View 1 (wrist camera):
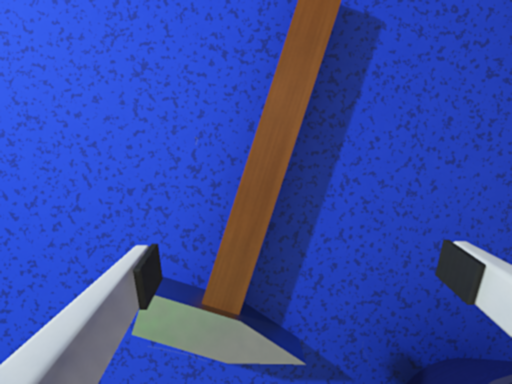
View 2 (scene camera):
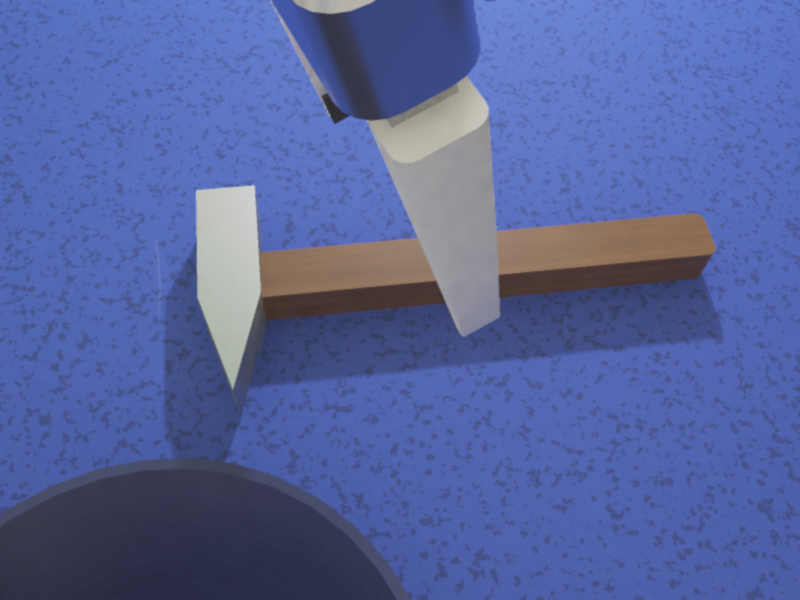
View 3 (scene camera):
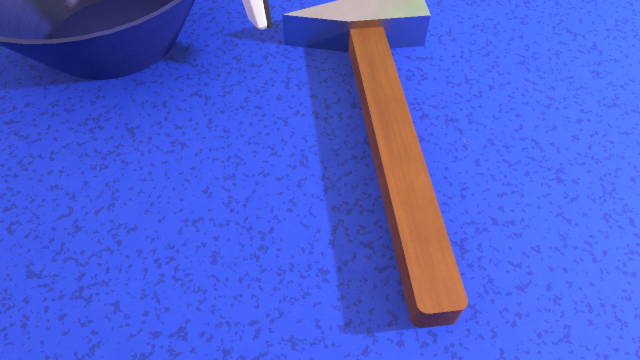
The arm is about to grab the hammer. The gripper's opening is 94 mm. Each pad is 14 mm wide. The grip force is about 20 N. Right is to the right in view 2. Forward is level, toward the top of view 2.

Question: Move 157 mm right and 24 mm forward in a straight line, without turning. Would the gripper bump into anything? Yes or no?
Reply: No
